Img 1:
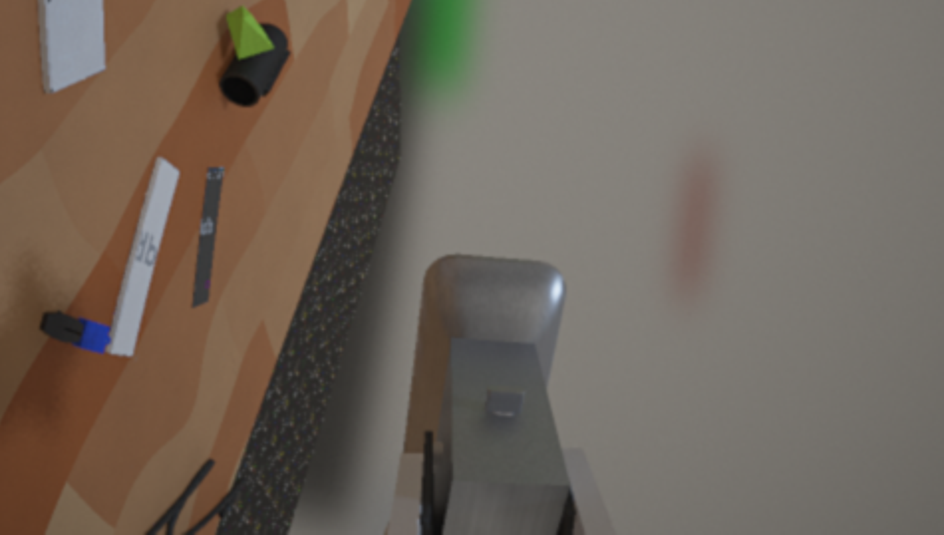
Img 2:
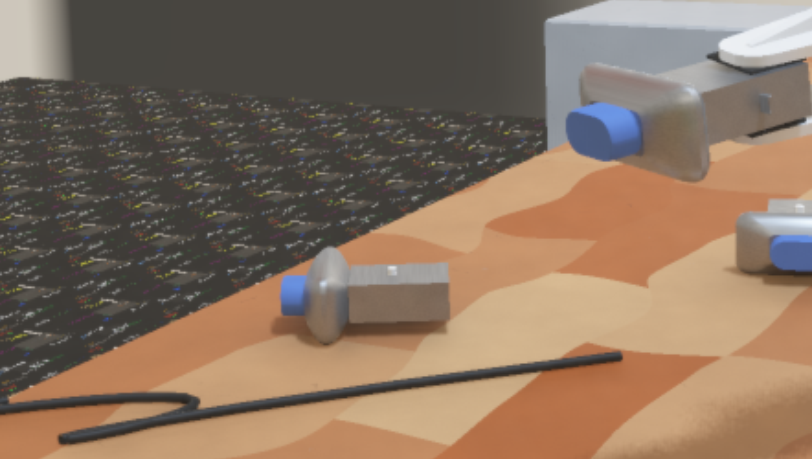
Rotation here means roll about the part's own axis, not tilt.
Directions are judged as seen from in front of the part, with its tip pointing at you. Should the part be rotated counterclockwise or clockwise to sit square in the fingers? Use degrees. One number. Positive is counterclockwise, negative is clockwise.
-7.3
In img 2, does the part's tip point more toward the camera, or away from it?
Toward
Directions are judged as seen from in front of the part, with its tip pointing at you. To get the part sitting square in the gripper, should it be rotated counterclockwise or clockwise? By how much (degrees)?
7.3° clockwise
